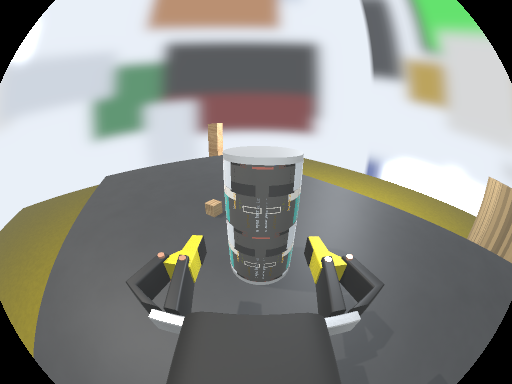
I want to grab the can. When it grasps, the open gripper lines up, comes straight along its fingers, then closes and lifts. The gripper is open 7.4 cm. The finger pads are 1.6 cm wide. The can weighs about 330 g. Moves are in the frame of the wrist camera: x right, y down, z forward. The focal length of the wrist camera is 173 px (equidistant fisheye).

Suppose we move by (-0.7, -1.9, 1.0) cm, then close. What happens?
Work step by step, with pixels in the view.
Open fingertips: (199, 216) and (294, 218)
Their height above the table: 7.5 cm
Way in: clear.
The fingers overlap it by 0.5 cm from their tips.
They only catch its edge, so the first finger pushes it aside.
Answer: A finger catches its edge, and pushes it aside.

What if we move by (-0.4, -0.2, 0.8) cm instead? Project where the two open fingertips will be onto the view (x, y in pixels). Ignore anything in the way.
(203, 238) and (297, 240)

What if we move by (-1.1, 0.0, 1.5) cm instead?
(198, 238) and (287, 240)

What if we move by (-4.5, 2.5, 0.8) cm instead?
(162, 264) and (245, 272)

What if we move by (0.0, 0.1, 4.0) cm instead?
(217, 233) and (294, 234)
